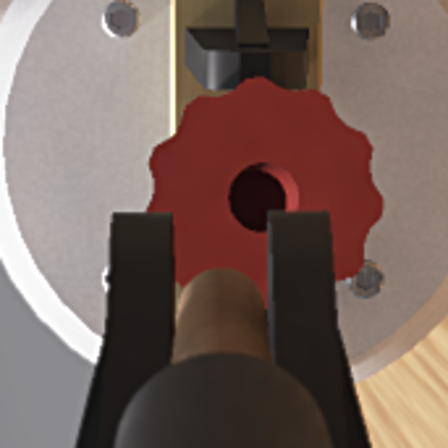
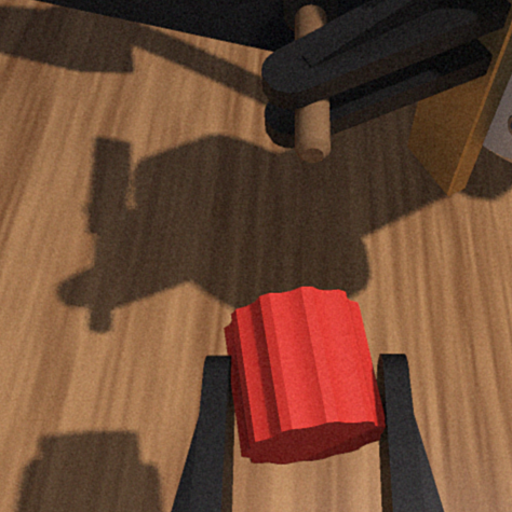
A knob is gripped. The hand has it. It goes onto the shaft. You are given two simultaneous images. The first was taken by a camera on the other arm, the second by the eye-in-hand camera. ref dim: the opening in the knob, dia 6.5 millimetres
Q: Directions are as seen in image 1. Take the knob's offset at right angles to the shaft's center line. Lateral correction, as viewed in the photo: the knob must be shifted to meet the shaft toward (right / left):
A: Left
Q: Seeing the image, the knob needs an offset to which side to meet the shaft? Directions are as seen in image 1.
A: The left
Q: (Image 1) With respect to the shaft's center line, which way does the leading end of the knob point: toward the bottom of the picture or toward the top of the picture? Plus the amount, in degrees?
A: up, 9°
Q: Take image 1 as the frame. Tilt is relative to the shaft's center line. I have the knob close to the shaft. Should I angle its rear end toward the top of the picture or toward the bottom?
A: Top
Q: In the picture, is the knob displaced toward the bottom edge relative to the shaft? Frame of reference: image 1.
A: No
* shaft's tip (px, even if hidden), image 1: [221, 306]
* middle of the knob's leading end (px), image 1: [263, 197]
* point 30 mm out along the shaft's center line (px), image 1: [220, 236]
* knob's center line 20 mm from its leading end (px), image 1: [255, 201]
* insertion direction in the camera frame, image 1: [0.01, 0.15, -0.99]
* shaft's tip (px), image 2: [312, 155]
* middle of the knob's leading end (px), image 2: [292, 321]
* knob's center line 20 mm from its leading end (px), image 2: [313, 439]
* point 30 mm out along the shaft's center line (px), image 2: [315, 310]
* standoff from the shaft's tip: 30.0 mm
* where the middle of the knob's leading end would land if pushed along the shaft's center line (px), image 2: [292, 170]
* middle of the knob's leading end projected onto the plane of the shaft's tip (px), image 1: [276, 257]
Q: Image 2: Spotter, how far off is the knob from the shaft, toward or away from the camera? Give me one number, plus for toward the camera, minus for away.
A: -3.9 mm
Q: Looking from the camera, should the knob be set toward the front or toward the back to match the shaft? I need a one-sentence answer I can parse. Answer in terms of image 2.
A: It should be set toward the front.
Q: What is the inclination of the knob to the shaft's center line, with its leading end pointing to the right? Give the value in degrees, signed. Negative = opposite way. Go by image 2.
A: -9
